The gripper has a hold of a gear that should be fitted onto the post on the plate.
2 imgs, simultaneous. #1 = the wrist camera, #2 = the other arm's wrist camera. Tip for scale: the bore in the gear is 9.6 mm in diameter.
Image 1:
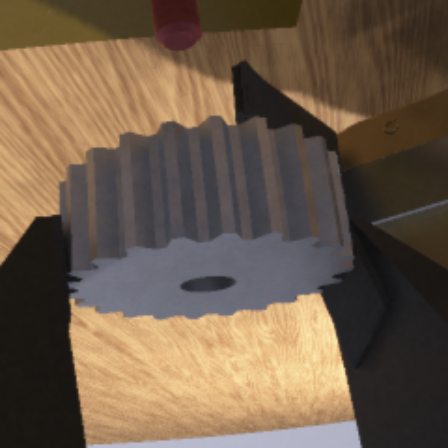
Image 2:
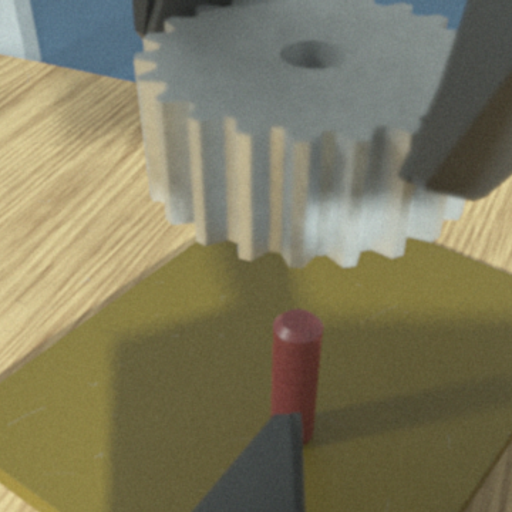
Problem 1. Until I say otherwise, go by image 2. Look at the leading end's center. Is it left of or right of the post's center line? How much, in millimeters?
0 mm
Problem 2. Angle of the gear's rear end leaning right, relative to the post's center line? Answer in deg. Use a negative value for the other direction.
0
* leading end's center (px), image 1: (199, 185)
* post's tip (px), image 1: (179, 41)
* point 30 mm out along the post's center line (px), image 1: (198, 181)
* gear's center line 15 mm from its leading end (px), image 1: (206, 267)
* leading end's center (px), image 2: (308, 170)
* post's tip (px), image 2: (298, 320)
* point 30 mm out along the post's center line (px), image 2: (307, 175)
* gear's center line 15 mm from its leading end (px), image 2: (313, 75)
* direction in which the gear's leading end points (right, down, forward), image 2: [-0.01, 0.70, 0.71]
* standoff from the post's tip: 31 mm
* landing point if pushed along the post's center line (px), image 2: (298, 320)
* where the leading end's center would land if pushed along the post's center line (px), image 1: (180, 41)
